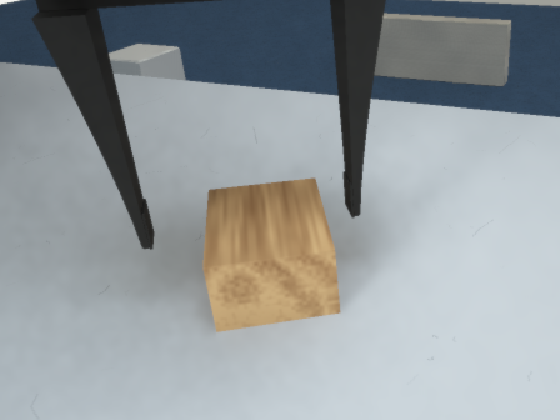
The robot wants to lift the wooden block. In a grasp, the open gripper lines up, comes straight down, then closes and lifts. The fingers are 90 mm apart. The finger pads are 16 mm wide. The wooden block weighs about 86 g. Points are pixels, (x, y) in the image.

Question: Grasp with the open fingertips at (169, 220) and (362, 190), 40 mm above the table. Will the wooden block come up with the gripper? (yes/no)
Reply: no
